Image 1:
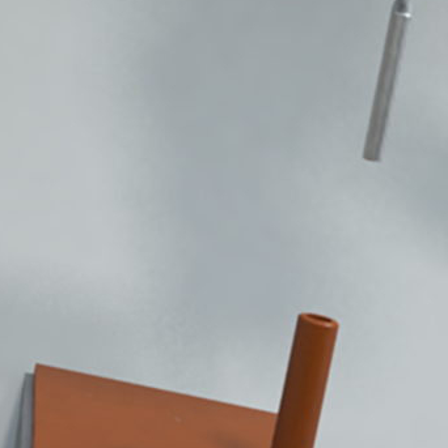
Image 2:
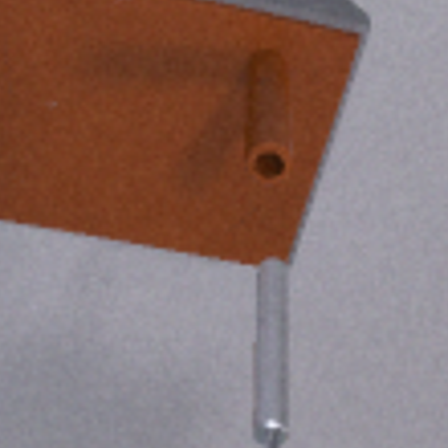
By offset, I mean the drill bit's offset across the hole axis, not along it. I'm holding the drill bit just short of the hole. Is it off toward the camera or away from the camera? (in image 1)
It's off away from the camera.
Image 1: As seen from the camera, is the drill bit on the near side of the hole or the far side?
far
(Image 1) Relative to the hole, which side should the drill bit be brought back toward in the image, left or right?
Left
